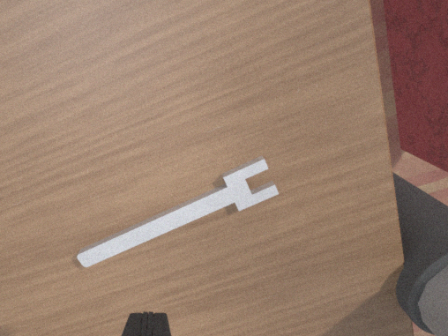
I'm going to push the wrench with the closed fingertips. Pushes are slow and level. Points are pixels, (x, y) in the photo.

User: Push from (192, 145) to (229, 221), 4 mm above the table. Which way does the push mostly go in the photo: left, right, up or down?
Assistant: down

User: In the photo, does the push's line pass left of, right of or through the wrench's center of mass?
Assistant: Right of it

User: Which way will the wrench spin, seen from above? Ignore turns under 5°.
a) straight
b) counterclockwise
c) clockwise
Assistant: c
